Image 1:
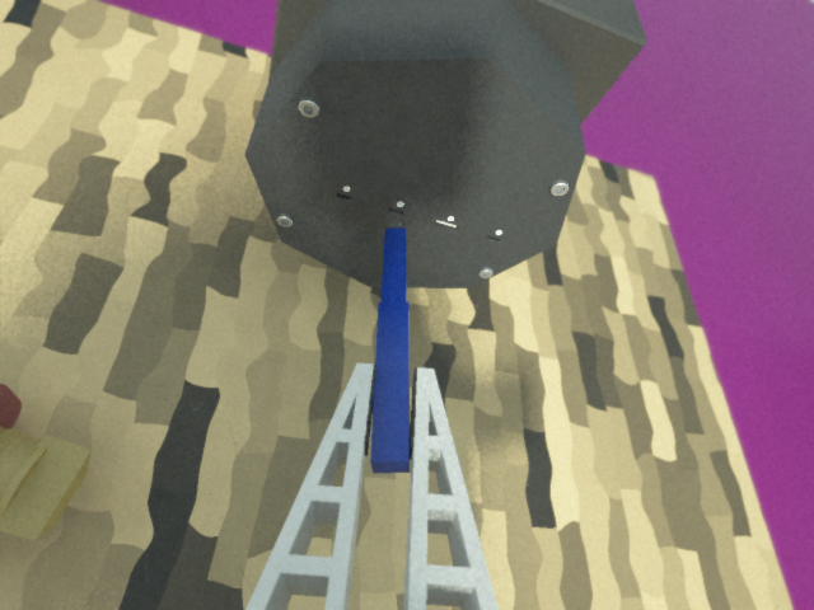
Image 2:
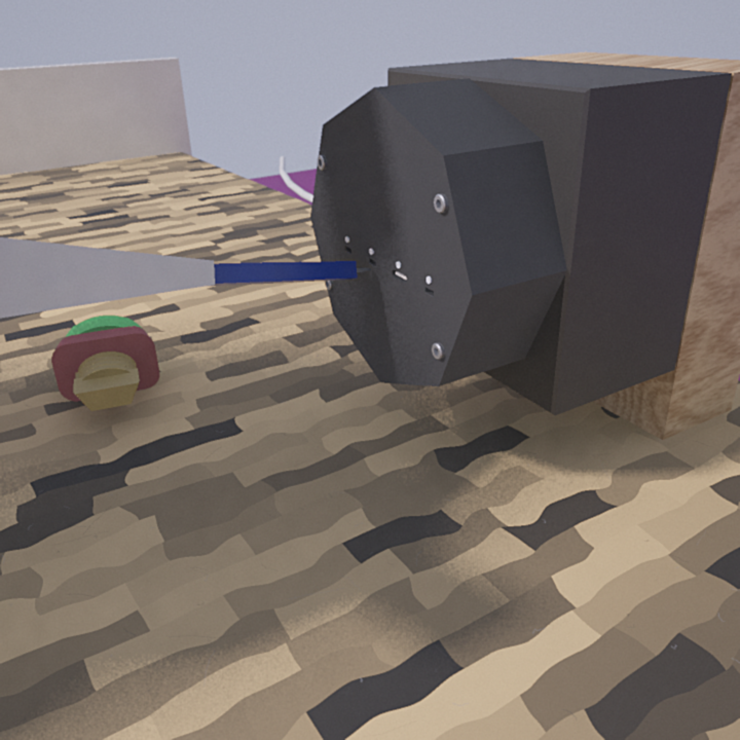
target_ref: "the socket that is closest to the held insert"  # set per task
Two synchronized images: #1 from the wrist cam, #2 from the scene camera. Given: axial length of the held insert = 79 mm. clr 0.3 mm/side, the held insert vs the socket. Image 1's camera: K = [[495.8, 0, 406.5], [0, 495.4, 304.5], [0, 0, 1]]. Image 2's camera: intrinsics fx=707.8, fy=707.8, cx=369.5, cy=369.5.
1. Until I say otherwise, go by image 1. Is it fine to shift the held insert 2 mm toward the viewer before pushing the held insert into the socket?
No. Tilt the held insert's tail end 2° to the left and 10° away from the viewer, pivoting on its tip. Twist it 22° clockwise, as seen from its tail end. Then make that move, and slide it straight in.

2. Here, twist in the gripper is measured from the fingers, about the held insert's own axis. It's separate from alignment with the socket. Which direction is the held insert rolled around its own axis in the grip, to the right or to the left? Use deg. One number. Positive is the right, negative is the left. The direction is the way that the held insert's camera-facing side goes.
-6

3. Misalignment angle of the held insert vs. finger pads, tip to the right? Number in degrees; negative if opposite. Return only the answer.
-3
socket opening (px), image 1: (396, 211)
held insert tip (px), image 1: (396, 220)
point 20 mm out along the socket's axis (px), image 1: (391, 264)
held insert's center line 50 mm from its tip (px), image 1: (393, 353)
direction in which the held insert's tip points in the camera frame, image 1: [0.00, -0.76, 0.65]
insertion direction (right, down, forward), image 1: [0.06, -0.85, 0.52]
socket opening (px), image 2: (372, 262)
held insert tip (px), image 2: (369, 269)
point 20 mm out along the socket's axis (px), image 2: (318, 274)
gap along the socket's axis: 2 mm
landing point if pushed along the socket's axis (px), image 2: (373, 268)
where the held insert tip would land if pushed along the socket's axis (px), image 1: (396, 216)
